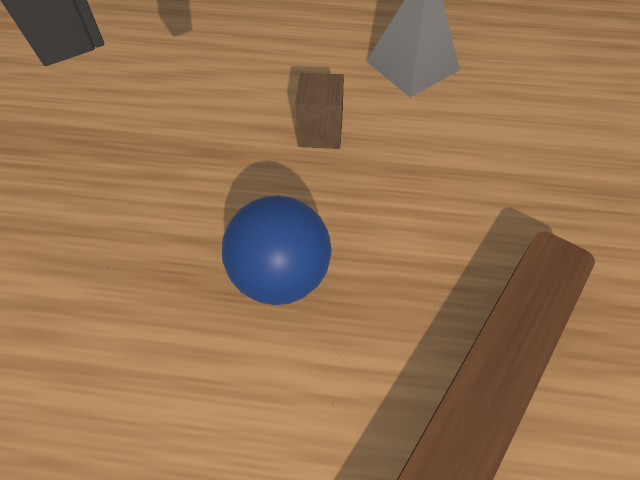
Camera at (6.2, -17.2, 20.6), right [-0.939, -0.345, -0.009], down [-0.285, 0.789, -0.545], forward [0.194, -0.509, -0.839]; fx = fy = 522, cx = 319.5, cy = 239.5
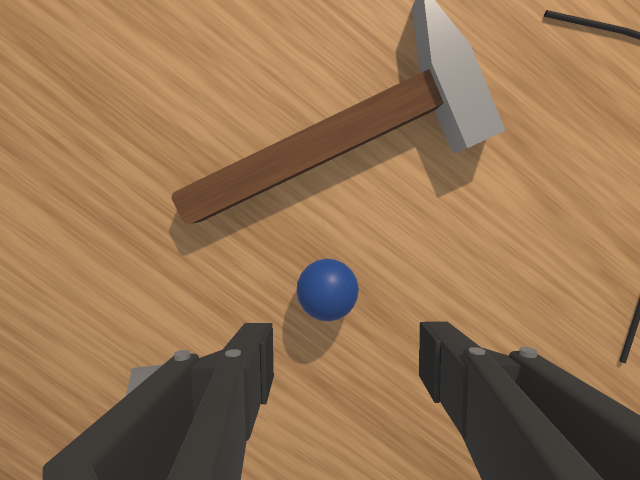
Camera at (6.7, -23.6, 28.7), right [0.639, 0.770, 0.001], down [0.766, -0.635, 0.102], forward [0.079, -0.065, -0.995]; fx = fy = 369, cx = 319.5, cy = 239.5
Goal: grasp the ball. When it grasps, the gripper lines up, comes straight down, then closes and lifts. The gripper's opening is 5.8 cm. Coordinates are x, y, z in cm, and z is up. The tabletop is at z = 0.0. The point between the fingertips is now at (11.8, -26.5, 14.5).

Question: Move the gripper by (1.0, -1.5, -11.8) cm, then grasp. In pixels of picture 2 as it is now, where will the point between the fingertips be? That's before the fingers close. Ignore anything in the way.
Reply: (326, 307)

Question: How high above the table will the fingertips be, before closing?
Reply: 2.6 cm

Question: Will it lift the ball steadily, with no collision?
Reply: Yes.

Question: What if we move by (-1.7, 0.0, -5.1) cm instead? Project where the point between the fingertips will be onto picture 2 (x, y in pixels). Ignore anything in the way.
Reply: (319, 287)

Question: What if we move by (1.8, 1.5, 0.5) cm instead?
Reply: (406, 365)

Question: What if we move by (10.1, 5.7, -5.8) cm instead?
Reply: (529, 377)

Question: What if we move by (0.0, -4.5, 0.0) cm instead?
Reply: (259, 418)

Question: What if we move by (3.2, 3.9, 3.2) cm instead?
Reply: (515, 389)

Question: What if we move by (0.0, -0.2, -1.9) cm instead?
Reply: (339, 335)

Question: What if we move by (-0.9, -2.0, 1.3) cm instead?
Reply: (290, 379)
